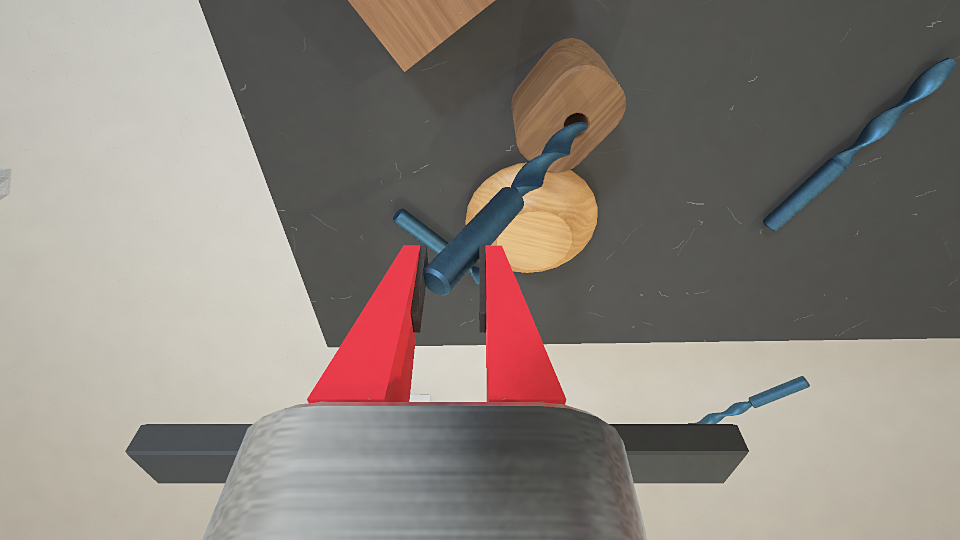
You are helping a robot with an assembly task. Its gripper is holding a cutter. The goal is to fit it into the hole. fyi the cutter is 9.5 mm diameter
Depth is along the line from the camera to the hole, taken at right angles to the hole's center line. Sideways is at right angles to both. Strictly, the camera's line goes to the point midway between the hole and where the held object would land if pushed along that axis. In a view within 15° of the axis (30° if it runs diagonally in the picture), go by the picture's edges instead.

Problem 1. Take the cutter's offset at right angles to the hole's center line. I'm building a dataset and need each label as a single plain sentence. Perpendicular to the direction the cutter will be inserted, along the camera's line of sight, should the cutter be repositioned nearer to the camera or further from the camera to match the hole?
It should be repositioned further from the camera.

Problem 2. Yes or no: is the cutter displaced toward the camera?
Yes

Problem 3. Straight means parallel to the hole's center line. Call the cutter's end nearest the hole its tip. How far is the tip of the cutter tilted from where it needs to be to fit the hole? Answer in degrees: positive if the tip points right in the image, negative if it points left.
+29°

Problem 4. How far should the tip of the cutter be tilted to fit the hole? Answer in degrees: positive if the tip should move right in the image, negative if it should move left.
-29°

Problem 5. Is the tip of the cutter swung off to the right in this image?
Yes.
